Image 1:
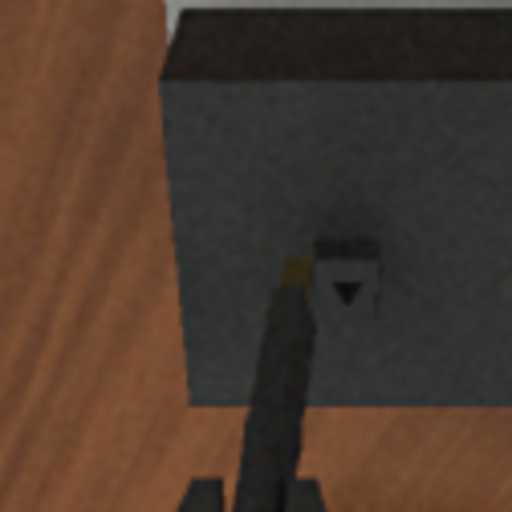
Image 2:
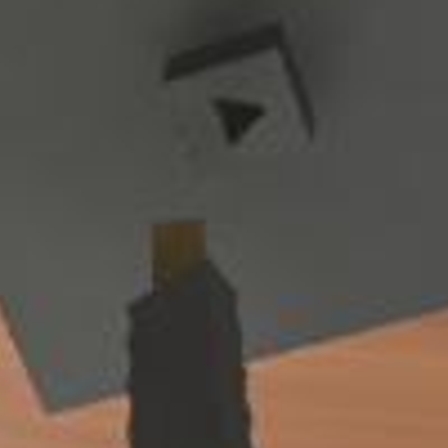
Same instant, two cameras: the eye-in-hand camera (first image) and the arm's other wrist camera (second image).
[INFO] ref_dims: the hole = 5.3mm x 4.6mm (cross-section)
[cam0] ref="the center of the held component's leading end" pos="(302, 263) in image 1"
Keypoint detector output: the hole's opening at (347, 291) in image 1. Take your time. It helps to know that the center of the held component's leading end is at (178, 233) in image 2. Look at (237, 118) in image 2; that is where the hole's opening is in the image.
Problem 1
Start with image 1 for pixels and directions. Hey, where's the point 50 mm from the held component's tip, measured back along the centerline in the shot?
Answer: (263, 496)

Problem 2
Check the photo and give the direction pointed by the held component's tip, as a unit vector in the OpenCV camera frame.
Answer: [0.08, -0.72, 0.69]

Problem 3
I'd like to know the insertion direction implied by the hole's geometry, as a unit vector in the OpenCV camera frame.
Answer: [0.00, -0.64, 0.77]

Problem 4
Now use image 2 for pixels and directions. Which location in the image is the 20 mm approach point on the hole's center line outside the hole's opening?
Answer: (221, 216)

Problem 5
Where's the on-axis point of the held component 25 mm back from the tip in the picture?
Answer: (187, 390)

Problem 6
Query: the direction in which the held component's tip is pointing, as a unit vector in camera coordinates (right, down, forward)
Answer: [0.00, -0.43, 0.90]

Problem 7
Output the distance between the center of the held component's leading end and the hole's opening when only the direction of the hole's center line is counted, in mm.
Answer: 4.9 mm

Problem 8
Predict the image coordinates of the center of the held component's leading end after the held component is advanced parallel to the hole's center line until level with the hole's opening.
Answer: (183, 209)

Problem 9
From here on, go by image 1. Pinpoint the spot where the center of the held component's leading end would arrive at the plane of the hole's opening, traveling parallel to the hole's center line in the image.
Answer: (302, 248)

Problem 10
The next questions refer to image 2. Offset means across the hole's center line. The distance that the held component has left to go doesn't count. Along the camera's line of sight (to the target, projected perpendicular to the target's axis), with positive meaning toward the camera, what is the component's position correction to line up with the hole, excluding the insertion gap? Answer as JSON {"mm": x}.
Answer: {"mm": 9.8}

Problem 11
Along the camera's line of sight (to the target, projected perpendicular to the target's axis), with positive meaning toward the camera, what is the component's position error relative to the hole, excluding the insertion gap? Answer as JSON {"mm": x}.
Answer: {"mm": -9.8}

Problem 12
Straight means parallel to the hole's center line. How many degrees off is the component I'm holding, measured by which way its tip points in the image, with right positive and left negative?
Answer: -7°

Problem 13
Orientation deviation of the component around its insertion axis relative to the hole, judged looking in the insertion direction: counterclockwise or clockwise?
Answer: counterclockwise

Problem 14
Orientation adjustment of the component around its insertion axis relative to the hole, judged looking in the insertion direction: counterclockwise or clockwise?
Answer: clockwise
